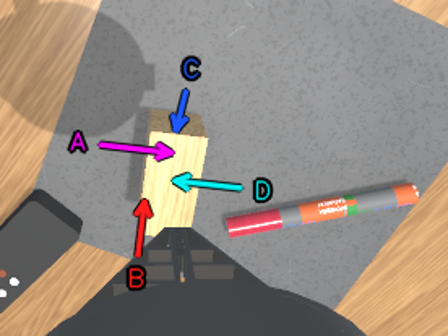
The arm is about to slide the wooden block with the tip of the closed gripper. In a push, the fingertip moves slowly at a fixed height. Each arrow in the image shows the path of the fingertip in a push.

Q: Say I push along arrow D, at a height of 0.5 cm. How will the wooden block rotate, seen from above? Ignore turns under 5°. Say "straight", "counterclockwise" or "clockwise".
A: clockwise
